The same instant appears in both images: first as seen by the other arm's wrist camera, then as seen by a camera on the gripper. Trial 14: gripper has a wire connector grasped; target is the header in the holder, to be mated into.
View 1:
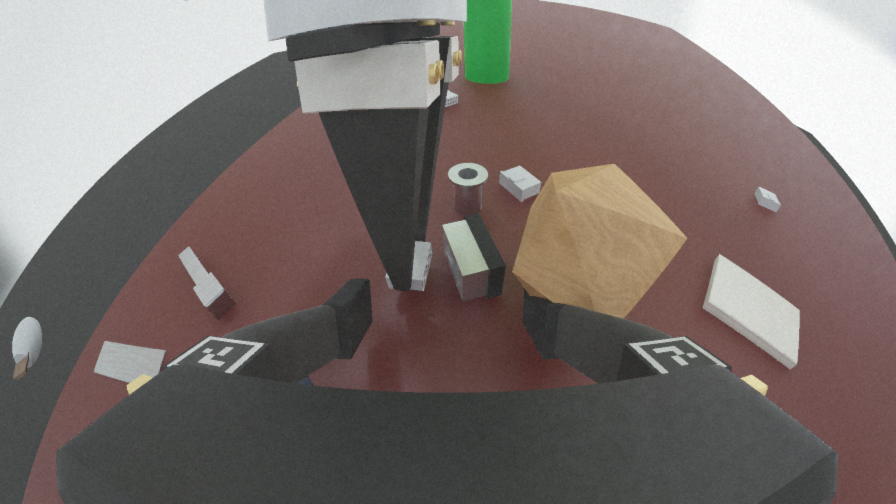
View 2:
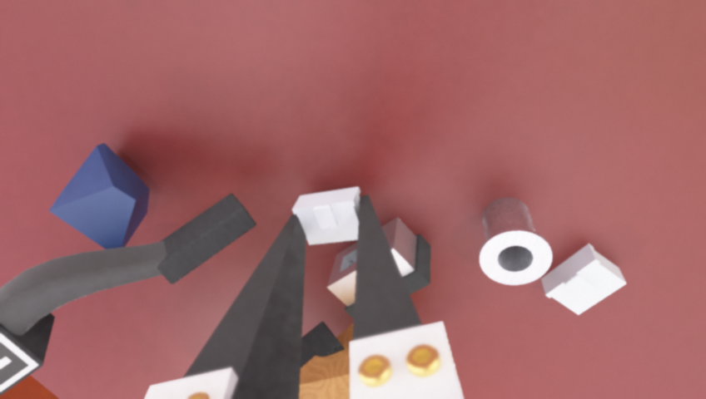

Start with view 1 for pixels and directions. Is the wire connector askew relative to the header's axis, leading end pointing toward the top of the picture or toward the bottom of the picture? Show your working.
Leading end at [427, 266]
10 mm back along its center line: [406, 264]
If it were straight, that would be at [405, 271]
The difference has a component of 7.2 px toward the top of the picture
At about 2.21 px/mm, that's 7.2 / 2.21 = 3.3 mm
Its tail end leans asin(3.3 / 10) = 19° that way, so its leading end points toward the bottom of the picture
=> Down

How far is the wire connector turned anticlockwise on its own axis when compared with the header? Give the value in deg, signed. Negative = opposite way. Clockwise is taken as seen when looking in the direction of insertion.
-3

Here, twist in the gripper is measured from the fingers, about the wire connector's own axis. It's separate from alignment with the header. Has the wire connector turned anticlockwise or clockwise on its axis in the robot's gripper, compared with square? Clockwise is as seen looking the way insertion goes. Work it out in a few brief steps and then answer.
Across its leading end, its midline runs from [422, 285] to [431, 248]
Square in the fingers, that would run from [422, 282] to [432, 251]
So it's rolled about 13° clockwise
=> Clockwise

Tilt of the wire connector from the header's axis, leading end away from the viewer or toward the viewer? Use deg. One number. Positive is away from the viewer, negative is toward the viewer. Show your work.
If it were straight, the wire connector would be seen about 85° from end-on
It's seen about 101° from end-on
Its tail end leans 101 - 85 = 16° away from the viewer, so its leading end points toward the viewer
=> -16

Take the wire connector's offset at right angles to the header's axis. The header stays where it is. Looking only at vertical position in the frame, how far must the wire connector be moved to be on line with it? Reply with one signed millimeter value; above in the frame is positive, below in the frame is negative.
-1.0 mm

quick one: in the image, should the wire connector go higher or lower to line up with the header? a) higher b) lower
b

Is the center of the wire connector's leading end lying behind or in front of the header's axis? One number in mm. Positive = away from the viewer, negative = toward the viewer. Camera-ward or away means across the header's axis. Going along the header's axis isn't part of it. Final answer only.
-2.1

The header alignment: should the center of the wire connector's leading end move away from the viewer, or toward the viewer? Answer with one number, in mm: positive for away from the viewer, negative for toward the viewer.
+2.1
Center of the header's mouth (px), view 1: [452, 262]
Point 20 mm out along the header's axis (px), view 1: [410, 272]
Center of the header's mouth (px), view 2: [362, 251]
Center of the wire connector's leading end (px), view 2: [339, 235]
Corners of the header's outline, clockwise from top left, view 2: [343, 257], [385, 231], [383, 246], [339, 272]
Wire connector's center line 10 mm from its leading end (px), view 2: [330, 212]
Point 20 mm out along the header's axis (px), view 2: [326, 215]
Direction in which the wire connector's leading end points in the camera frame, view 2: [0.29, 0.84, 0.46]
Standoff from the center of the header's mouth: 11.8 mm
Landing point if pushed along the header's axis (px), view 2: [360, 256]
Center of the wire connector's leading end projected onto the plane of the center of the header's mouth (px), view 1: [452, 260]

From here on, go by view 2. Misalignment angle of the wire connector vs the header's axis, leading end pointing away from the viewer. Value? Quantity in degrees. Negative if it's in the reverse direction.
+14

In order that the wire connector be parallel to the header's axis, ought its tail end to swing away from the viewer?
Yes

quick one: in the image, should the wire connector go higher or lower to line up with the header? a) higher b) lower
a

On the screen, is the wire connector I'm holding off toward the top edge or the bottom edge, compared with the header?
bottom
